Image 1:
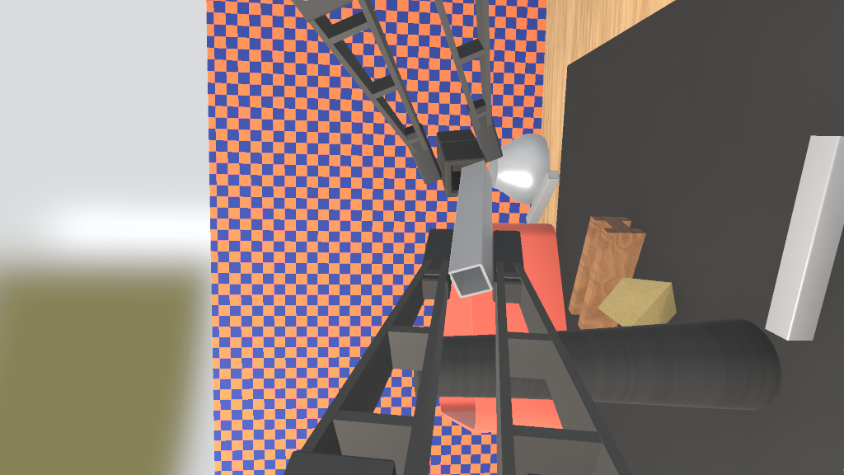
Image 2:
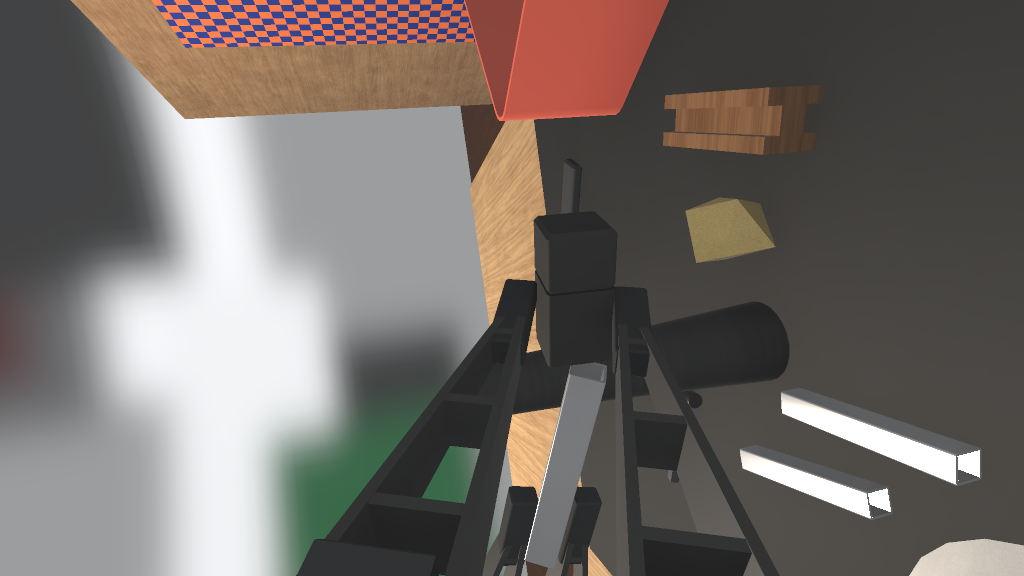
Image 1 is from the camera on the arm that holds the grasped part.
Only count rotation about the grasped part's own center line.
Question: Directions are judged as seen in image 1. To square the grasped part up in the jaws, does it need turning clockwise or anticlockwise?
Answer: Clockwise

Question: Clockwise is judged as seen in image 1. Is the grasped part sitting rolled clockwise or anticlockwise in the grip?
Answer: Anticlockwise

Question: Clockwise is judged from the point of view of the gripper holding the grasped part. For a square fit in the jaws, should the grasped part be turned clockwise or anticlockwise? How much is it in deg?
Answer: 21° clockwise

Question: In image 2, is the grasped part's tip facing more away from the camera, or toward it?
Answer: Toward

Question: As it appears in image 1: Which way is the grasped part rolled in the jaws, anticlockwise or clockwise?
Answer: Anticlockwise
